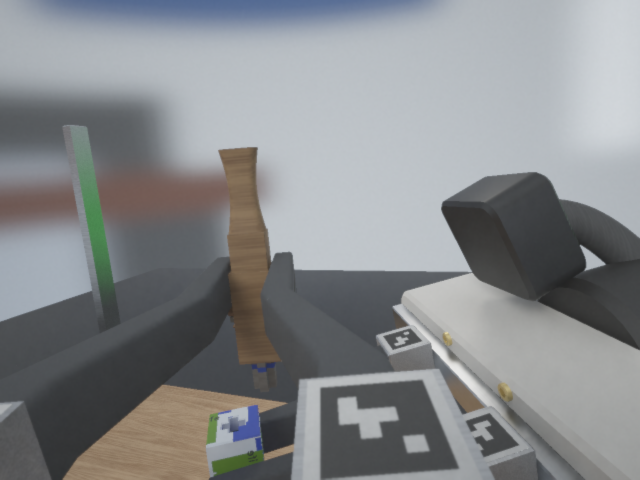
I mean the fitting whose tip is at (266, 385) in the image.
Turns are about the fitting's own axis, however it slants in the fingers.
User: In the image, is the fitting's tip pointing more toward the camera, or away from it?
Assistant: away
